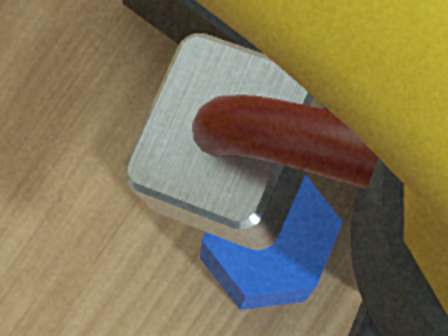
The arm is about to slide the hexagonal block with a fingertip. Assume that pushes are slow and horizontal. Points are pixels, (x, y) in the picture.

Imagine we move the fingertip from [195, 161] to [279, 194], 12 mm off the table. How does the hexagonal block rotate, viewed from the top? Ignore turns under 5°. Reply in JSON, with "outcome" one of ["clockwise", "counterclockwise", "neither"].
{"outcome": "clockwise"}
